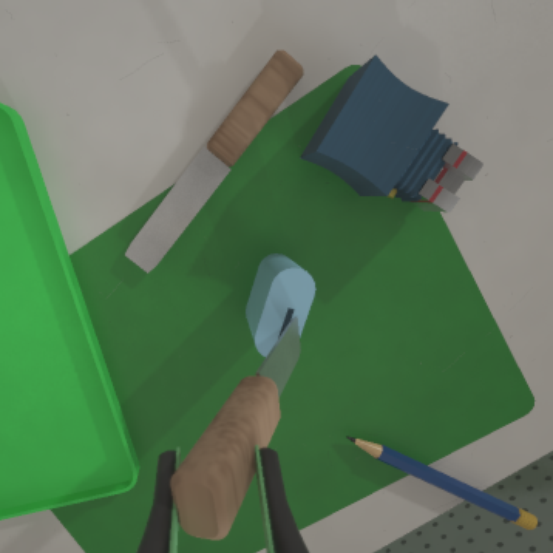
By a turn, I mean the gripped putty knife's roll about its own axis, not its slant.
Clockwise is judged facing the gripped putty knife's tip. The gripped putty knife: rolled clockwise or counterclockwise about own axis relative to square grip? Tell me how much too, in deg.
Clockwise, 6°
